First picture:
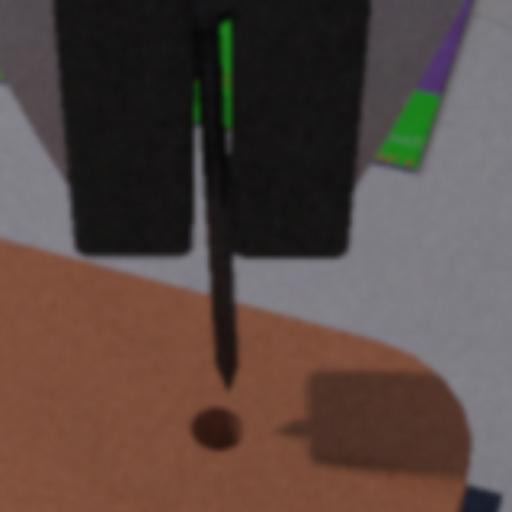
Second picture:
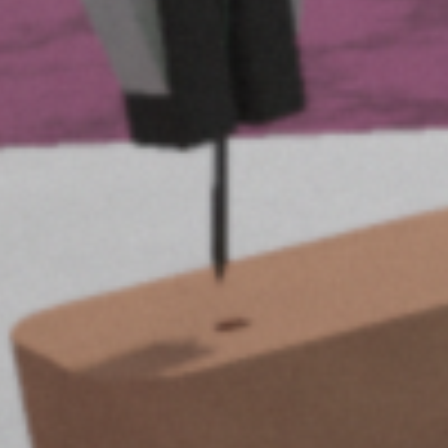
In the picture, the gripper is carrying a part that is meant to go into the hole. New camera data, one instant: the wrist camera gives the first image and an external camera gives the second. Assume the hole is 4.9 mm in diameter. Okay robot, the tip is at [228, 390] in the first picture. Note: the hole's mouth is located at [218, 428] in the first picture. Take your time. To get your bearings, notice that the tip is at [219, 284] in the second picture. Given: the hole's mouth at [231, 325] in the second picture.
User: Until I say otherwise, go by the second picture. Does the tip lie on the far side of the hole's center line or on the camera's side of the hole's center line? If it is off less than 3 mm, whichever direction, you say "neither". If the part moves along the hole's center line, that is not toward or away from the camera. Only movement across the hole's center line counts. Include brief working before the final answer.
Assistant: The second picture: tip at [219, 284], hole at [231, 325]
The first picture: tip at [228, 390], hole at [218, 428]
Let g be the gap along the axis, d the offset away from the second picture's camera, and s the offset to the right in the second picture
s ≈ -0.6 mm
In the second picture it looks 5.2 mm out along the axis: 0.96 g + 0.27 d = 5.2
In the first picture it looks 3.4 mm out along the axis: 0.59 g - 0.6 d + 0.54 s = 3.4
Solving: g = 5.6 mm, d = -0.7 mm
Answer: neither

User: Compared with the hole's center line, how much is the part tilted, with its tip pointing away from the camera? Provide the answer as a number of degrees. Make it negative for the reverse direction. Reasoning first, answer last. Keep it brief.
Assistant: If it were straight, the part would be seen about 75° from end-on
It's seen about 70° from end-on
Its top leans 75 - 70 = 5° towards the camera, so its tip points away from the camera
Answer: 5

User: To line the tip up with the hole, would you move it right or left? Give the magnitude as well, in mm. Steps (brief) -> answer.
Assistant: Tip at [219, 284], hole at [231, 325]
Gap along the axis ≈ 5.6 mm
Pushed straight in, it lands at [226, 327]
Its miss has a component of 4.9 px left
Scale that way ≈ 7.85 px/mm
Offset = 4.9 / 7.85 = 0.6 mm
Answer: 0.6 mm right

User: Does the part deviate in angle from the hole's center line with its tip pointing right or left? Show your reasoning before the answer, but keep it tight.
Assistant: Tip at [219, 284]
30 mm back along its center line: [221, 50]
If it were straight, that would be at [181, 46]
The difference has a component of 39.0 px right
At about 8.18 px/mm, that's 39.0 / 8.18 = 4.8 mm
Its top leans asin(4.8 / 30) = 9° that way, so its tip points left
Answer: Left
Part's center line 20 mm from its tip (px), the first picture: [217, 208]
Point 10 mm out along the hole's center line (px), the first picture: [219, 360]
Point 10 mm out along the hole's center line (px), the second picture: [218, 248]
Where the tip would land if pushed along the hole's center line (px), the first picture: [228, 427]

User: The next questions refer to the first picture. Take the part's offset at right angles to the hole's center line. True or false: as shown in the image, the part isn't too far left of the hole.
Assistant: True

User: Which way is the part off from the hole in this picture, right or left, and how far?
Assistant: Right, 0.9 mm
